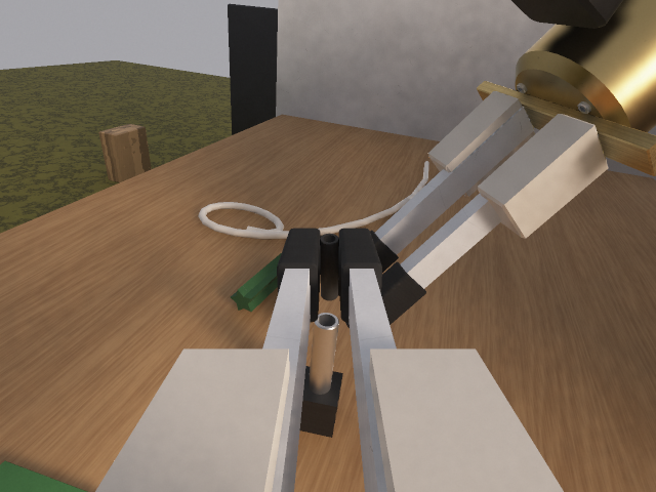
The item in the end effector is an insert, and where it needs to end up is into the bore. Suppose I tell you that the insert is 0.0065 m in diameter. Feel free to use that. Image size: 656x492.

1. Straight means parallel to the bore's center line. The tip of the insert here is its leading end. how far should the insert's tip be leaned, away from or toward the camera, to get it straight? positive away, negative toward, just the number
-6.0°
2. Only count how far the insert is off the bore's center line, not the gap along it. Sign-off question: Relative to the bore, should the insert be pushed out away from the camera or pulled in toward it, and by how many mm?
In toward the camera, 2.7 mm
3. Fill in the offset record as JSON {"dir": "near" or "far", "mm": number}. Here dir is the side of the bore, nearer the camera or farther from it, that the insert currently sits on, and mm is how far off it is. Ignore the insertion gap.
{"dir": "far", "mm": 2.7}
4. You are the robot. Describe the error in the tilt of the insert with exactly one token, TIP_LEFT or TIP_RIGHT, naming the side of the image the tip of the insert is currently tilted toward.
TIP_RIGHT
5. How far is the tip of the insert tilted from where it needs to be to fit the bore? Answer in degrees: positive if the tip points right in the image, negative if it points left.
+4.7°
